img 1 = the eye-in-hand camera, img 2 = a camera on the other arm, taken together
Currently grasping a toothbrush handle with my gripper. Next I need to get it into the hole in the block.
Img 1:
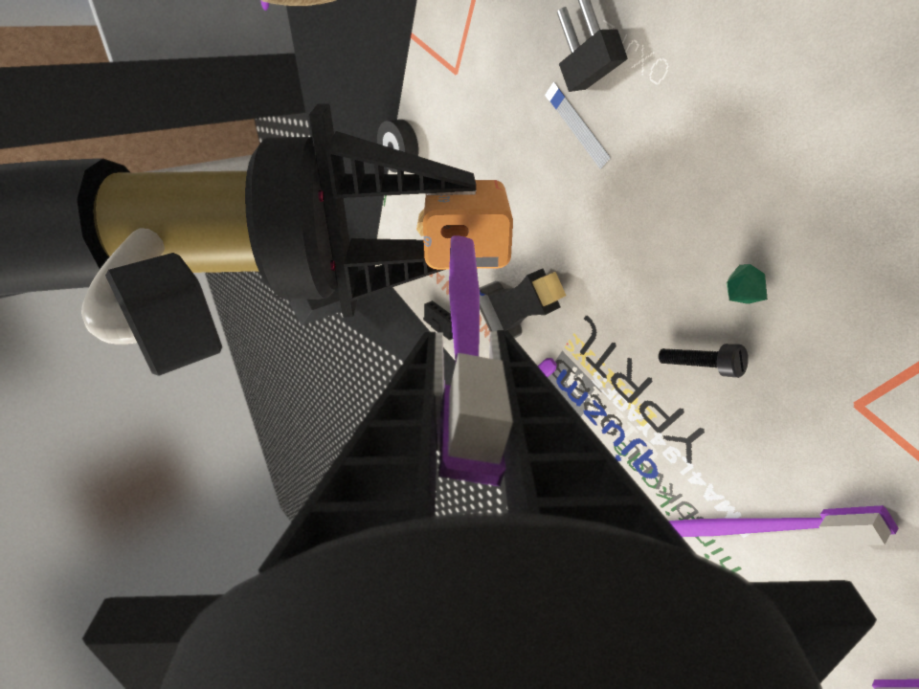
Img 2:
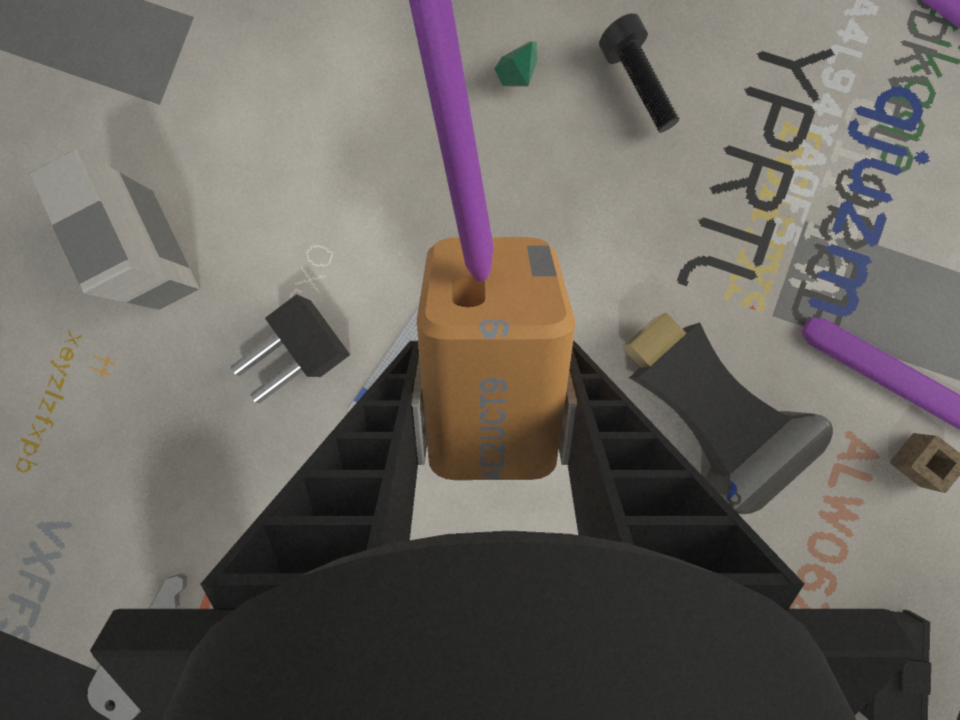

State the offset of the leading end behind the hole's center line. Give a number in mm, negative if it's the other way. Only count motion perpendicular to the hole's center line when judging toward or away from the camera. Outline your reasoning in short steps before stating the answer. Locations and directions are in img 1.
Img 1: leading end at (462, 239), hole at (454, 231)
Img 2: leading end at (483, 273), hole at (468, 290)
Let g be the gap along the axis, d the offset away from img 1's camera, and s the offset to the right in img 1
s ≈ 3.0 mm
In img 1 it looks 3.4 mm out along the axis: 0.41 g + 0.91 d - 0.01 s = 3.4
In img 2 it looks 3.2 mm out along the axis: 0.87 g + 0.5 s = 3.2
Solving: g = 2.0 mm, d = 2.9 mm
=> +2.9

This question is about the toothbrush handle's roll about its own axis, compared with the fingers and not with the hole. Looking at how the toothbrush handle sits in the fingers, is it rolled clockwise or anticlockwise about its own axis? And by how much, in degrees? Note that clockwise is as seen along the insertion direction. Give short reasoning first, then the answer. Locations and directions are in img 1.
Across its leading end, its midline runs from (455, 237) to (468, 240)
Square in the fingers, that would run from (455, 239) to (469, 239)
So it's rolled about 12° clockwise
=> 12° clockwise

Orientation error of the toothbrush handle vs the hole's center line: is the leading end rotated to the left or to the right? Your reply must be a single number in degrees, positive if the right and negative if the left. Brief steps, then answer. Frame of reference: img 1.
Leading end at (462, 239)
50 mm back along its center line: (463, 277)
If it were straight, that would be at (465, 300)
The difference has a component of 0.7 px to the left
At about 2.84 px/mm, that's 0.7 / 2.84 = 0.2 mm
Its back end leans asin(0.2 / 50) = 0° that way
=> 0

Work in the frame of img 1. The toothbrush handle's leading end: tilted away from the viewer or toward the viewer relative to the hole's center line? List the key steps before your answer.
If it were straight, the toothbrush handle would be seen about 25° from end-on
It's seen about 15° from end-on
Its back end leans 25 - 15 = 10° toward the viewer, so its leading end points away from the viewer
=> Away

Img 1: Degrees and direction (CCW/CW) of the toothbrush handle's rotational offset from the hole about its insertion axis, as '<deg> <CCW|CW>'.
12 CW

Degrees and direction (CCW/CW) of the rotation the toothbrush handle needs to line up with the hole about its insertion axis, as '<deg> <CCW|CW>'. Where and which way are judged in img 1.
12 CCW

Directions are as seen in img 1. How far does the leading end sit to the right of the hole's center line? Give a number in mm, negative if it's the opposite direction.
+3.0

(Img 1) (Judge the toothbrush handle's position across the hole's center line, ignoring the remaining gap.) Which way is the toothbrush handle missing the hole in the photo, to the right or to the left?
It's missing it to the right.
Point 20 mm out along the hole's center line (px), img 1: (455, 252)
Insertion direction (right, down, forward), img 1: [-0.02, -0.60, 0.80]
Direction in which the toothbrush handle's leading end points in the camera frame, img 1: [-0.01, -0.45, 0.89]
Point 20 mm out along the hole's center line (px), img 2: (467, 185)
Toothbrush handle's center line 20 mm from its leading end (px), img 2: (463, 170)
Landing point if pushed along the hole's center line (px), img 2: (483, 282)
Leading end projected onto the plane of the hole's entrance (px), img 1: (461, 237)

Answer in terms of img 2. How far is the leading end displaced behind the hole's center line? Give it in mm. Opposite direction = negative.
+3.1

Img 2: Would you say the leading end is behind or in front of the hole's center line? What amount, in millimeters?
3.1 mm behind
